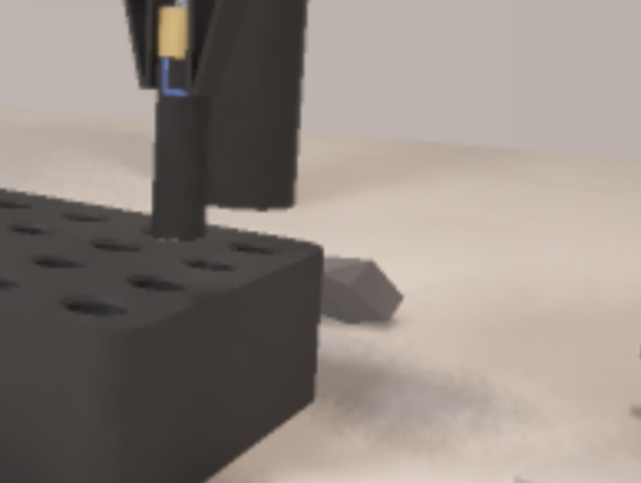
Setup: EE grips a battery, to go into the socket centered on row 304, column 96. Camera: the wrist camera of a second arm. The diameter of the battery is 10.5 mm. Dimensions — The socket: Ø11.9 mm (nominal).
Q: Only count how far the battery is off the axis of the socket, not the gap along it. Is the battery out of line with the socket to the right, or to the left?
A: right
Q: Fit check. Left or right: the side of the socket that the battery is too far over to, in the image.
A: Right
